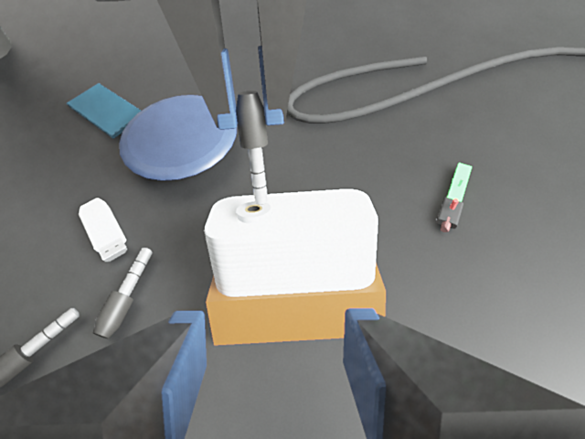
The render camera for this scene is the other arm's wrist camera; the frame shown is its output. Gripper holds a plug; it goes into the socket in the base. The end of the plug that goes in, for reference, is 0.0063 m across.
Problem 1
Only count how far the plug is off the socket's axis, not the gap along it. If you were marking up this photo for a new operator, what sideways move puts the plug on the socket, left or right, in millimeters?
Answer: Left, 4.1 mm
